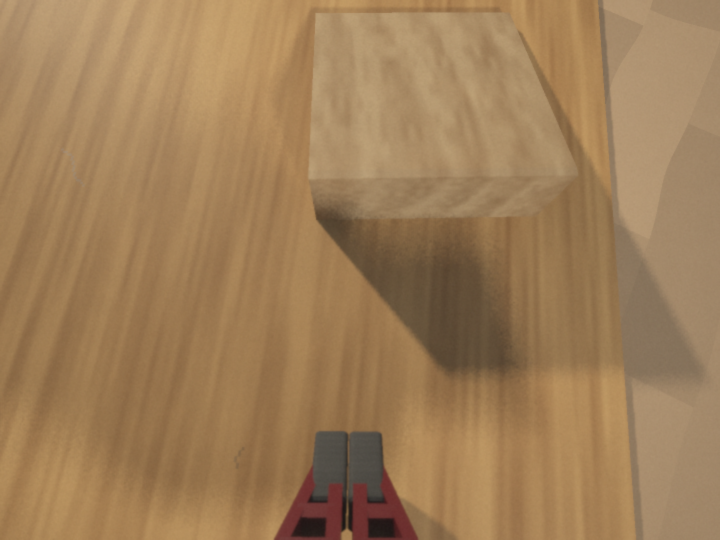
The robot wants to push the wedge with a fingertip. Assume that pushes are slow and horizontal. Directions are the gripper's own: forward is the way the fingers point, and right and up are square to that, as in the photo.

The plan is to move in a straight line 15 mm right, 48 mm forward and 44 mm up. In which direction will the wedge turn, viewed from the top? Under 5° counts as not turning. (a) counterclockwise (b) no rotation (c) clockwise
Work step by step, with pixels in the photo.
The push goes from [348, 447] to [411, 172].
In the photo, it goes mostly up.
The center of mass is at [425, 120].
The push's line passes through the center of mass.
Pushing up, through the center of mass, slides it with almost no turn.
Answer: b
